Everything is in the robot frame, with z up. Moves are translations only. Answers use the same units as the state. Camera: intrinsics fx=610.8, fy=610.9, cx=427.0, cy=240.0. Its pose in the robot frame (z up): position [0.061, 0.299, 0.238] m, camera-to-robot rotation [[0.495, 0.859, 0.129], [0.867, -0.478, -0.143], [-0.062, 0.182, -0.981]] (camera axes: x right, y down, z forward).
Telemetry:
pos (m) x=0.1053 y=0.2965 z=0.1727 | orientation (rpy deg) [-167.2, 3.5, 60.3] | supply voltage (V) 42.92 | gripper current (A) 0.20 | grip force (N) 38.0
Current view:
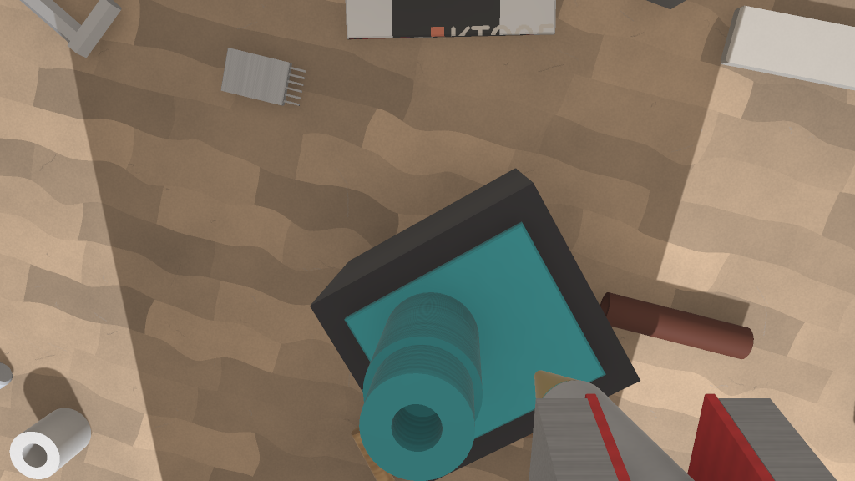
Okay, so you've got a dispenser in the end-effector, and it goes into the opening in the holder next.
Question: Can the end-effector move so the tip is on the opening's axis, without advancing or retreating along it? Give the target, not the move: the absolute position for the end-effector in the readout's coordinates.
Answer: x=0.1107 y=0.2674 z=0.1727
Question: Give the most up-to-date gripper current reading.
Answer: 0.20 A
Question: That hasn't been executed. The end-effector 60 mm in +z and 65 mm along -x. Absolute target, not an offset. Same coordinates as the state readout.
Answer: x=0.0403 y=0.2965 z=0.2327
